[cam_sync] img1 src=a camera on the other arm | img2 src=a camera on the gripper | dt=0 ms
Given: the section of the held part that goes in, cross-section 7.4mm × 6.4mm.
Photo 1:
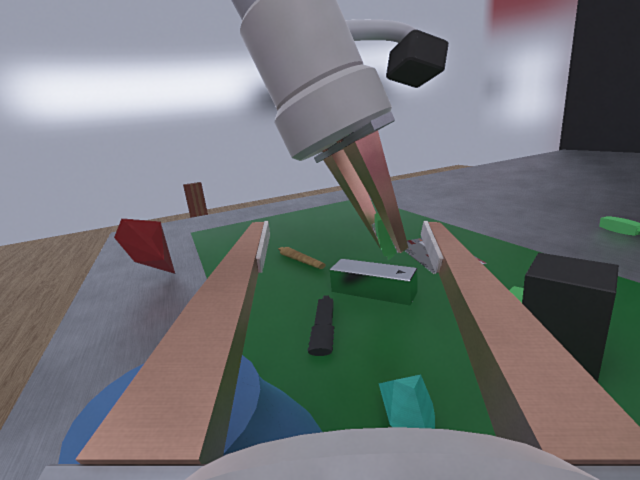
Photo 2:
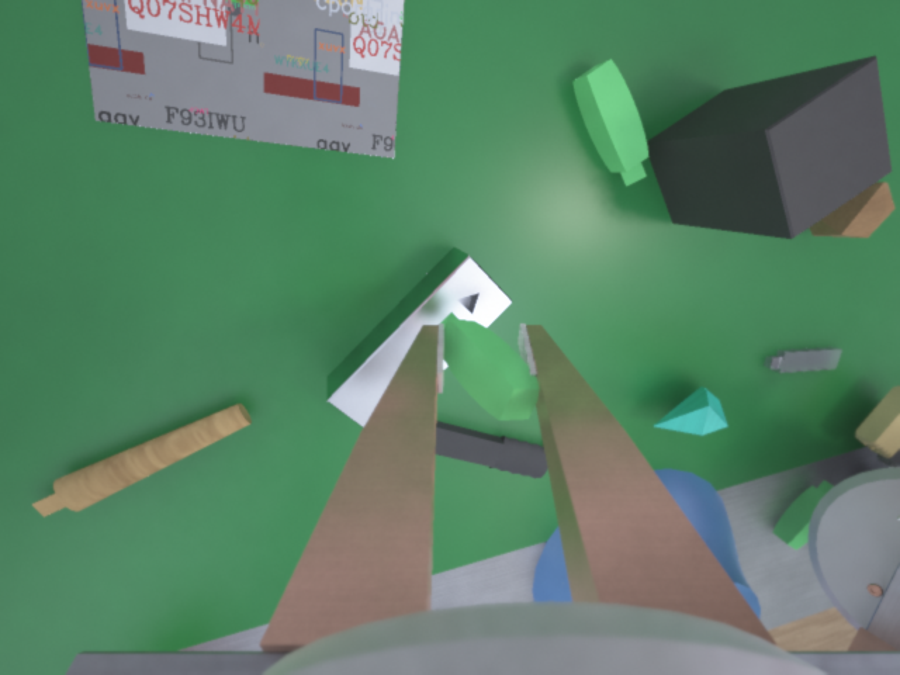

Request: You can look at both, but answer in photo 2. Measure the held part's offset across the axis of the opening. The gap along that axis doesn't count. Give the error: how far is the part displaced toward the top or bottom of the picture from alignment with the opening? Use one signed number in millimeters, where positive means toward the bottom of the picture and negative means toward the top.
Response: +3 mm

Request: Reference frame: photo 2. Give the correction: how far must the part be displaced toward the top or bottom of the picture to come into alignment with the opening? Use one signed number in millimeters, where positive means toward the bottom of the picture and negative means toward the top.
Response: -3 mm

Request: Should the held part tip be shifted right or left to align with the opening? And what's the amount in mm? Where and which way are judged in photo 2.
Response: right, 10 mm

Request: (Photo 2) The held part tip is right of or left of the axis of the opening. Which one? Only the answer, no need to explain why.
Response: left
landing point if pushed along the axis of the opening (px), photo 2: (440, 314)
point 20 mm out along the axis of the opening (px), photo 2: (488, 319)
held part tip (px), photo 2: (447, 323)
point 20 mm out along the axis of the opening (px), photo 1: (399, 248)
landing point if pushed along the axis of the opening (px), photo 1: (389, 268)
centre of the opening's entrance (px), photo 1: (400, 272)
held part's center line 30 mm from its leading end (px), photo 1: (384, 227)

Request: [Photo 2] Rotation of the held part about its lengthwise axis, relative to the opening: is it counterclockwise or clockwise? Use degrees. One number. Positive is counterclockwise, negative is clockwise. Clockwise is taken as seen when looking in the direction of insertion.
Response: 30.4
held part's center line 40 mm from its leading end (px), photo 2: (518, 401)
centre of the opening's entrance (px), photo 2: (469, 302)

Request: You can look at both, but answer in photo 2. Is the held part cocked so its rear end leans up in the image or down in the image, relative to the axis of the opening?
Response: down
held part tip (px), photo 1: (389, 257)

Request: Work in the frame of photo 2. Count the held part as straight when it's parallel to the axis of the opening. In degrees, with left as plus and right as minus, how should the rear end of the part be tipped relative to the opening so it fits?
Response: +13.5°

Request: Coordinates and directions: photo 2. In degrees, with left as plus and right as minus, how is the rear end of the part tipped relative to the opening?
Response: -13.5°
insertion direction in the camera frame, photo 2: [-0.24, -0.32, 0.92]

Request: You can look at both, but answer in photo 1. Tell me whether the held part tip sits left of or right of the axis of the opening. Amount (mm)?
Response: left, 8 mm

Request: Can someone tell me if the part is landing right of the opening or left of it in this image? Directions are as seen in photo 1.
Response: It's landing left of it.
